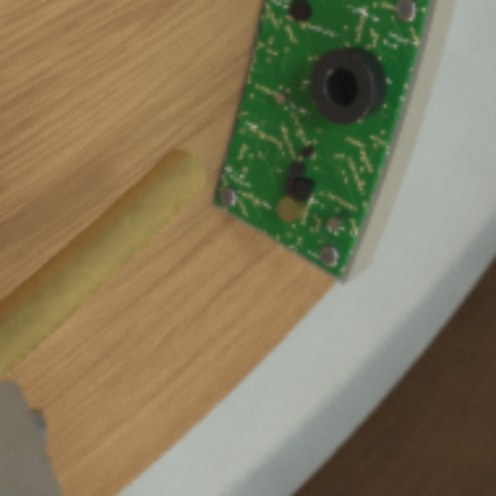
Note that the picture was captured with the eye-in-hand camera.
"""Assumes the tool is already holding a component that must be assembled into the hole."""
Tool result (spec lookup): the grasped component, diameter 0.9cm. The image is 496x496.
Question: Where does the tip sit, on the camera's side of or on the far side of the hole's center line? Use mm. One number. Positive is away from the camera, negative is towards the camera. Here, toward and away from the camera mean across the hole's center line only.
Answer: -4.9

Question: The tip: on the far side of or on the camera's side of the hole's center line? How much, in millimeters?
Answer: 4.9 mm to the camera's side
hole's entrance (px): (340, 87)
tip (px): (184, 171)
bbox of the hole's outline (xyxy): [325, 68, 356, 105]
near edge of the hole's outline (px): (355, 82)
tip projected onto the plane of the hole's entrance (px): (363, 109)
